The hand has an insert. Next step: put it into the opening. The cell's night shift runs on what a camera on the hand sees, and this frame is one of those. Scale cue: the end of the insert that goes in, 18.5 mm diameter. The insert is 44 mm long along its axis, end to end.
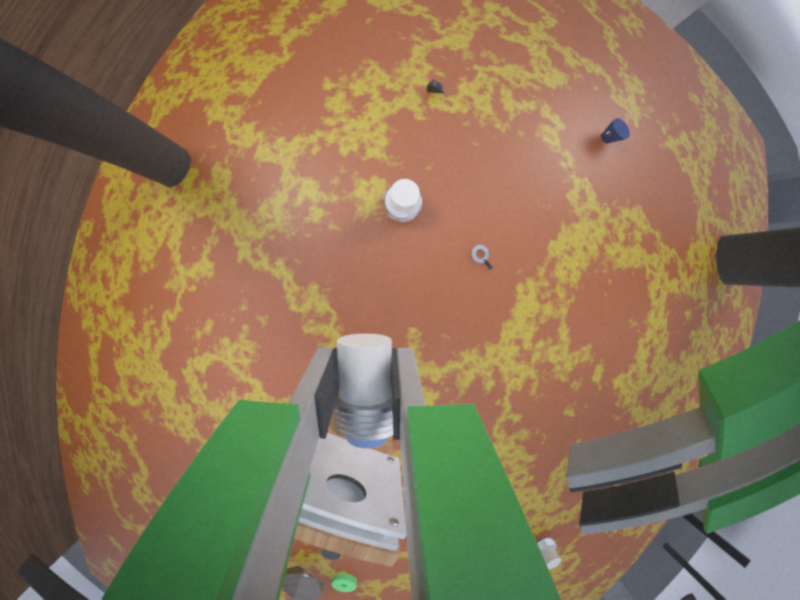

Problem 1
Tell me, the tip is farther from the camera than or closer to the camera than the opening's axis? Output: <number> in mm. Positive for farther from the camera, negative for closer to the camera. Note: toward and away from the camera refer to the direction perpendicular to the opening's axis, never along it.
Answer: 7.6

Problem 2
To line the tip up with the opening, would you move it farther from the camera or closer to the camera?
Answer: Closer

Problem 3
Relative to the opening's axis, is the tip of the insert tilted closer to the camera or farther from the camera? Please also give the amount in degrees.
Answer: Farther, 8 degrees

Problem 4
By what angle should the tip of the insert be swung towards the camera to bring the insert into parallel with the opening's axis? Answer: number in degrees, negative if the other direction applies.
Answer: 8

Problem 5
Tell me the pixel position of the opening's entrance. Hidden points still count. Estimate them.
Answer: [346, 487]

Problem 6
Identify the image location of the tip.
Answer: [366, 437]

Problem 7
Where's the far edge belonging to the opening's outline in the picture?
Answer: [351, 477]

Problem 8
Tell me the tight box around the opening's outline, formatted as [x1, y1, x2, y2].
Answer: [326, 474, 366, 502]

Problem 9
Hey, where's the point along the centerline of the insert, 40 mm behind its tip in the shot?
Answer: [364, 350]

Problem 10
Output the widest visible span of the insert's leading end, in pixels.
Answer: 40 px

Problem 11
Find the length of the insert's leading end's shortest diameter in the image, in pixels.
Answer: 21 px

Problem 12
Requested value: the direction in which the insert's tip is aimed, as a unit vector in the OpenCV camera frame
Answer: [0.00, 0.99, 0.13]

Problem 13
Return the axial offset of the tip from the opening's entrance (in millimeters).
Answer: 24.3 mm

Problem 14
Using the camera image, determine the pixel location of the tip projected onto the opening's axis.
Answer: [366, 446]

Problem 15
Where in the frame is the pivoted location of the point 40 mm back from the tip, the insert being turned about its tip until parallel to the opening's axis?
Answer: [403, 355]

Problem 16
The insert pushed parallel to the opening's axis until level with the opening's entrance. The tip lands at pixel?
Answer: [347, 477]
